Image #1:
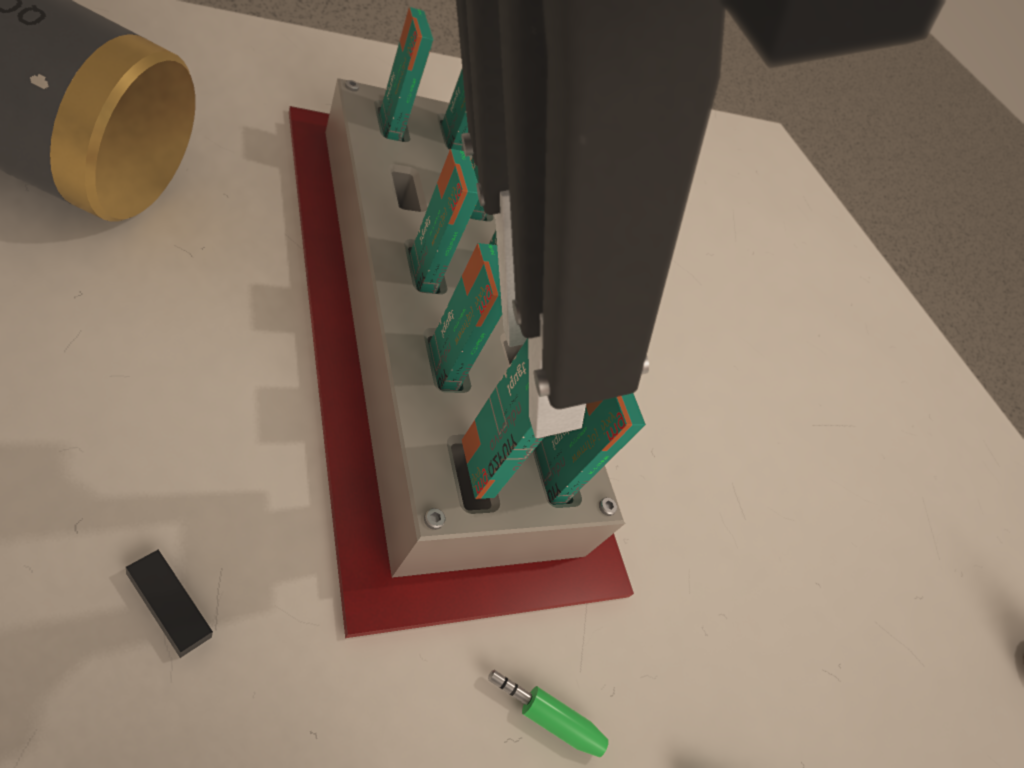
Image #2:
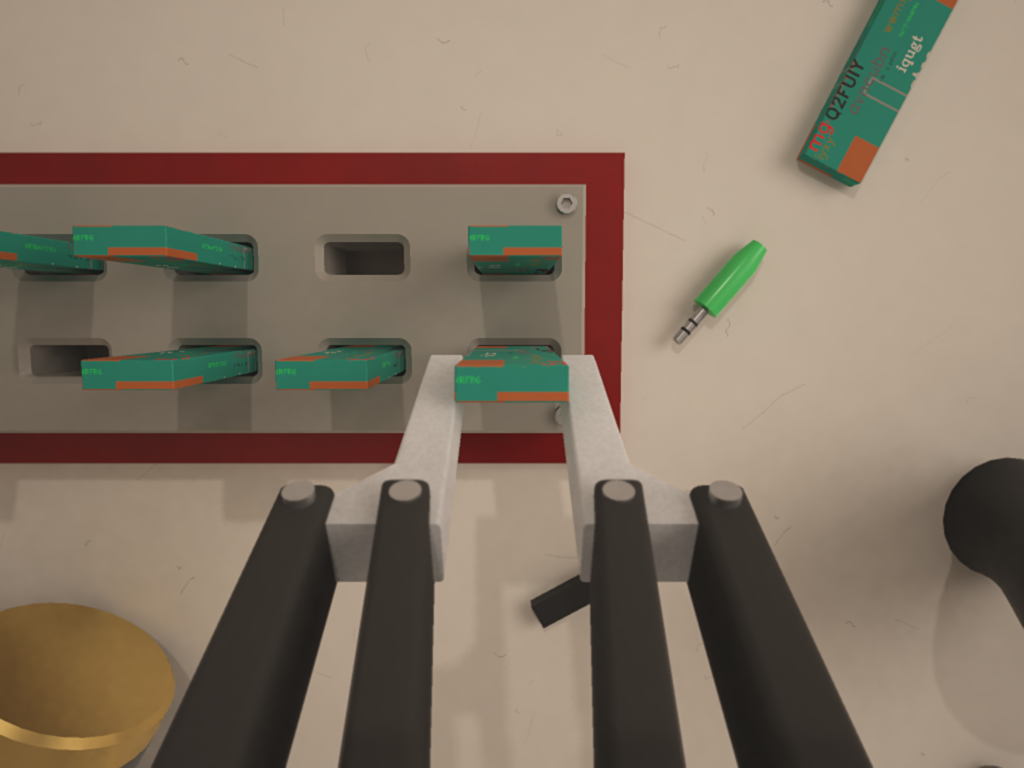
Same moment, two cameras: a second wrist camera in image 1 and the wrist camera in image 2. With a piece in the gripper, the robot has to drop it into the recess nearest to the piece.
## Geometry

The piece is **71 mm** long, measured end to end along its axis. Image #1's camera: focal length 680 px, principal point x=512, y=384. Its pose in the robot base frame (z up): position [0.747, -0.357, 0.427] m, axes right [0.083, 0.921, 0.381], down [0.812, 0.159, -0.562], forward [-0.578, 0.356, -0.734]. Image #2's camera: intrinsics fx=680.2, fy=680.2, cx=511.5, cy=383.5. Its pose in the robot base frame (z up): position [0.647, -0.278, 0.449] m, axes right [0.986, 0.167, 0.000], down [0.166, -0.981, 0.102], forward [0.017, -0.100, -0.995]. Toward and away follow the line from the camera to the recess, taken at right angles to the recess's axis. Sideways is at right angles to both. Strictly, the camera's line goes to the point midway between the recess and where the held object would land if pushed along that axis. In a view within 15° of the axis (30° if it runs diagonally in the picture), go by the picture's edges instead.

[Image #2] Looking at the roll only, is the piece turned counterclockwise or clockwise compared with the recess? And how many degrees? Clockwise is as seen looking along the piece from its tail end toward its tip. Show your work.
Across its tip, its midline runs from x=476, y=357 to x=548, y=357
Matched to the recess, that would run from x=476, y=357 to x=548, y=357
So it's rolled about 0°
So: 0°

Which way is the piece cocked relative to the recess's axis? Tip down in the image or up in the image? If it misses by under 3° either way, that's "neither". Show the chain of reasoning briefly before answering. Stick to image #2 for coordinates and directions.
Tip at x=512, y=357
50 mm back along its center line: x=512, y=373
If it were straight, that would be at x=512, y=373
The difference has a component of 0.0 px down in the image
At about 4.87 px/mm, that's 0.0 / 4.87 = 0.0 mm
Its tail end leans asin(0.0 / 50) = 0° that way
So: neither

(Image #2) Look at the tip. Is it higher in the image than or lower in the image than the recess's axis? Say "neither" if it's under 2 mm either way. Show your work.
Tip at x=512, y=357, recess at x=514, y=361
Gap along the axis ≈ 1.6 mm
Pushed straight in, it lands at x=512, y=357
Its miss has a component of 3.7 px up in the image
Scale that way ≈ 3.57 px/mm
Offset = 3.7 / 3.57 = 1.0 mm
So: neither

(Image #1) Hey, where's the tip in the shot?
x=477, y=468

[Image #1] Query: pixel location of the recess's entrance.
x=473, y=472

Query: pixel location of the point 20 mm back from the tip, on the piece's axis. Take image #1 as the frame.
x=502, y=434

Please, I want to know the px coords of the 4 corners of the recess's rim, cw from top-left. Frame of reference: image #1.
x=452, y=440, x=479, y=440, x=494, y=506, x=466, y=507

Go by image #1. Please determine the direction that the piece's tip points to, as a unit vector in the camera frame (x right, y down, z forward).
[-0.38, 0.56, 0.73]

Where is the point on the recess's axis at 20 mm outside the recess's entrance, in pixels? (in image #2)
x=514, y=366

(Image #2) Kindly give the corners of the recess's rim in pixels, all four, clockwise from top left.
x=474, y=345, x=554, y=345, x=554, y=377, x=474, y=377

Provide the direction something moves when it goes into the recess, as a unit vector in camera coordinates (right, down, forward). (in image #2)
[0.00, -0.10, 0.99]

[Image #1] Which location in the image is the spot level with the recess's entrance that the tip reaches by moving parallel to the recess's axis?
x=475, y=470
